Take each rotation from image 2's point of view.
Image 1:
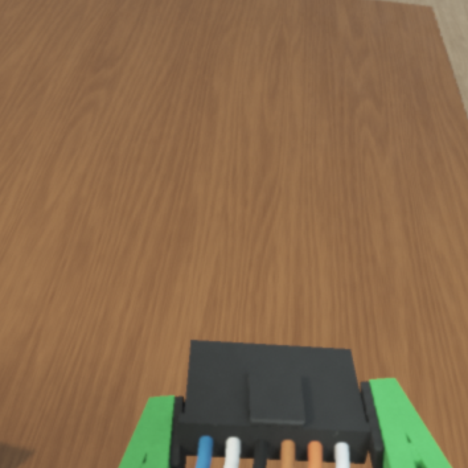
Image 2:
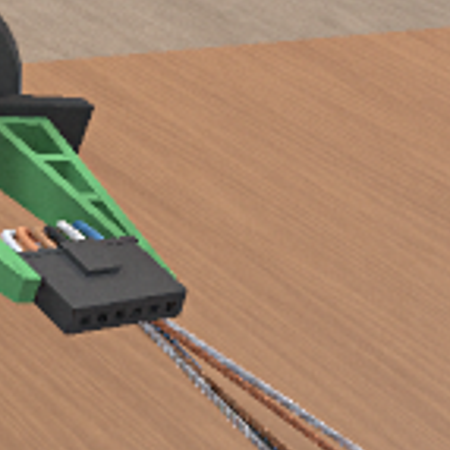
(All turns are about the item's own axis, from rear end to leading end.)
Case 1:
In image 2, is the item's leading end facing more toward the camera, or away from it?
Toward
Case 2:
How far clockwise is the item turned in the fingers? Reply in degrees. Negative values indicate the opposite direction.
-10
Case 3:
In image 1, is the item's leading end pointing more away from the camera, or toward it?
Away
